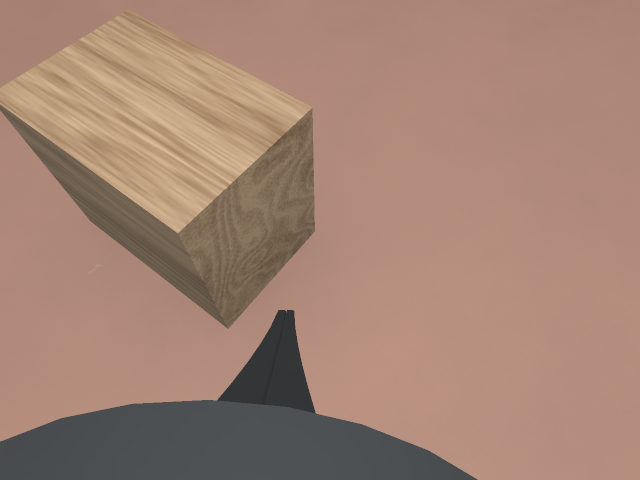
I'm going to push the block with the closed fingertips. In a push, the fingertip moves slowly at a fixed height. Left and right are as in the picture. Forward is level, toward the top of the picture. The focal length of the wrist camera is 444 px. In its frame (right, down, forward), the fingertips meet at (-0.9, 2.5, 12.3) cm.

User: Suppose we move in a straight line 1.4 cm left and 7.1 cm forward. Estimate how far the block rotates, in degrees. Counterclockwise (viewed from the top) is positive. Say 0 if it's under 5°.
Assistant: 28

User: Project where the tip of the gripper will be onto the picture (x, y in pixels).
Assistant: (255, 137)

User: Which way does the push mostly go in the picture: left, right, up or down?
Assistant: up

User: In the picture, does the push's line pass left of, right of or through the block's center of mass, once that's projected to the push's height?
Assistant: Right of it

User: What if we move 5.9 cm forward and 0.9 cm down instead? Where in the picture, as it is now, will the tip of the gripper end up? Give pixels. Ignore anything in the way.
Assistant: (294, 181)

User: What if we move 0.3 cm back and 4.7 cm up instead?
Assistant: (269, 256)
